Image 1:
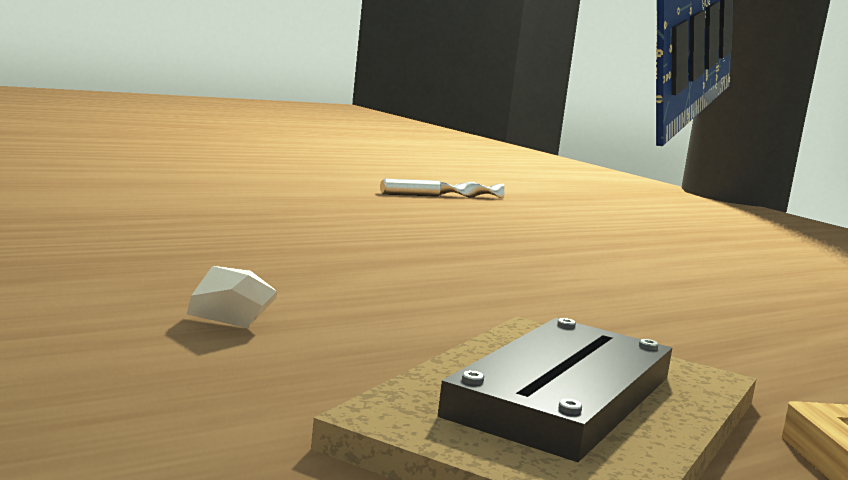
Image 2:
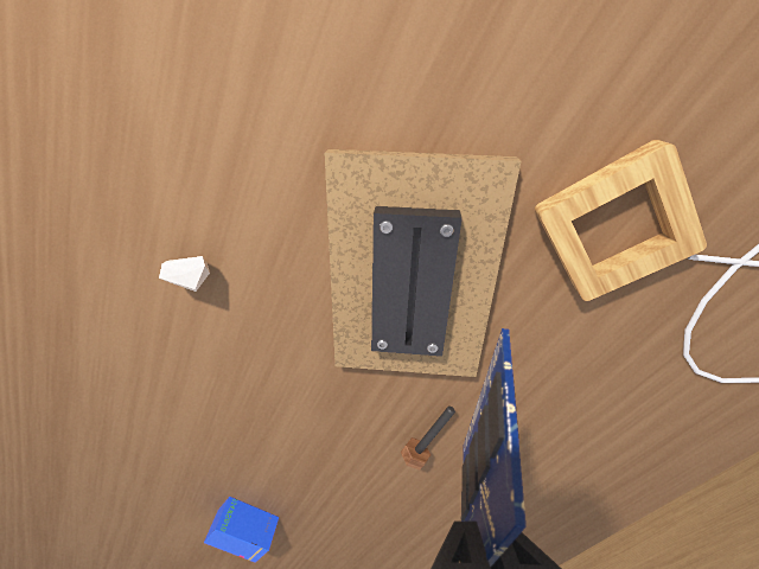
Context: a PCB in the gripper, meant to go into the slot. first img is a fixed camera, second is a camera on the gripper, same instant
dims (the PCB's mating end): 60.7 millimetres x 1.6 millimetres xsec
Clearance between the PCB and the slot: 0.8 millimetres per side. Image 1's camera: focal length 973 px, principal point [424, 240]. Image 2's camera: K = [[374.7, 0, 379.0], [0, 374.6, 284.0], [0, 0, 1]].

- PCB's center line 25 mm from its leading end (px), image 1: [698, 8]
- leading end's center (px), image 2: [481, 397]
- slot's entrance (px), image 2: [412, 292]
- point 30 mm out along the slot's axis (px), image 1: [586, 251]
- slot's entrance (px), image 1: [569, 362]

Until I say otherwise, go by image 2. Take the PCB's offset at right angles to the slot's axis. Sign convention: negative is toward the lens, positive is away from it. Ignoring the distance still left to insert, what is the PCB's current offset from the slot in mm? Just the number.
-4.1

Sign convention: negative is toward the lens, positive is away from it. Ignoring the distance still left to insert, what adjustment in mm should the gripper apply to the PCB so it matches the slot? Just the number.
4.1
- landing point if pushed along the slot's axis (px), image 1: [651, 375]
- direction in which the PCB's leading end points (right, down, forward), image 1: [0.08, 0.93, 0.35]
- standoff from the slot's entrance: 0.0676 m
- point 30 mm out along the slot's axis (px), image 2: [411, 332]

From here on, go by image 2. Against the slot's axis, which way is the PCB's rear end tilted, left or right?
left

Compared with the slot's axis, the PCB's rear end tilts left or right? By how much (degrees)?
left, 8°

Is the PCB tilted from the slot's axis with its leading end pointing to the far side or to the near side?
near side

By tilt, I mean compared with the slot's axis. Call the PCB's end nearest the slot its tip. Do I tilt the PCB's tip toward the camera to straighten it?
No.
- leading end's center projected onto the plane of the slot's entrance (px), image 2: [458, 280]
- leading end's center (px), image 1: [696, 113]
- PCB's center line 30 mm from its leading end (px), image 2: [483, 514]
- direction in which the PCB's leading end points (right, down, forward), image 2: [0.18, -0.67, 0.72]
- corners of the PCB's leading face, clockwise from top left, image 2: [500, 330], [508, 331], [468, 443], [463, 443]
